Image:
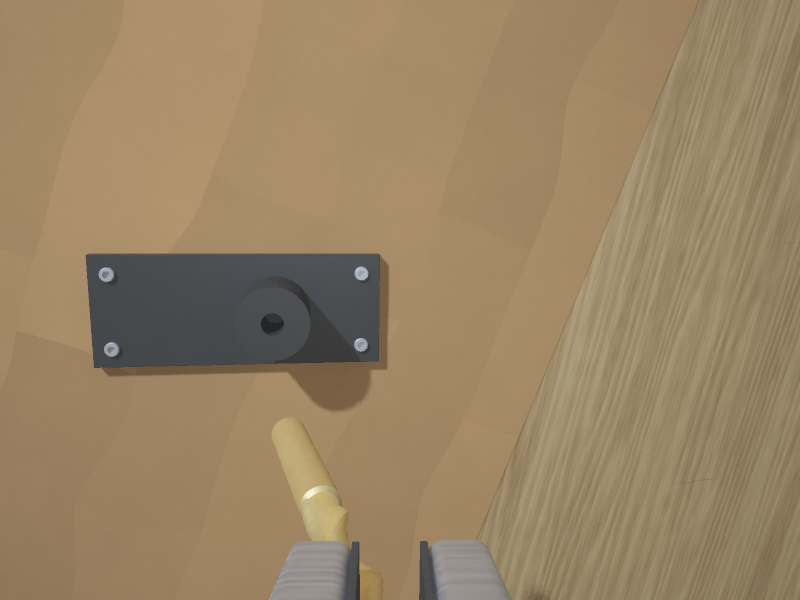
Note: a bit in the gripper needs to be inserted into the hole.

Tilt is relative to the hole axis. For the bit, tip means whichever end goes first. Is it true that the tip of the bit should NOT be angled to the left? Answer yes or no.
yes
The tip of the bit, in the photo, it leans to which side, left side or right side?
left
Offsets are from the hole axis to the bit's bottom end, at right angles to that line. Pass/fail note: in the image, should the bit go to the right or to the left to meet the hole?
To the left
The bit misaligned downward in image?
Yes
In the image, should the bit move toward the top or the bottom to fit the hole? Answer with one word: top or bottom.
top
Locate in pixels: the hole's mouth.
(272, 324)
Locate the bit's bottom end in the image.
(288, 432)
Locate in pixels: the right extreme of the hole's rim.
(284, 324)
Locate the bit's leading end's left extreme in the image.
(274, 434)
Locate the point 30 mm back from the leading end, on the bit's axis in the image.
(326, 517)
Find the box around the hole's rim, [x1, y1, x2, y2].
[260, 313, 283, 335]
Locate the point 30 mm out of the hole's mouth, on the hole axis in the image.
(265, 355)
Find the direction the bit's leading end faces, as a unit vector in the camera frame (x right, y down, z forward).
[-0.32, -0.18, 0.93]
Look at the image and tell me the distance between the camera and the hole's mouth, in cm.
17.8 cm
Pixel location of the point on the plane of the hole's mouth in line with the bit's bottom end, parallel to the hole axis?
(295, 339)
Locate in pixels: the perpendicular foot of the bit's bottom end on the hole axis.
(252, 409)
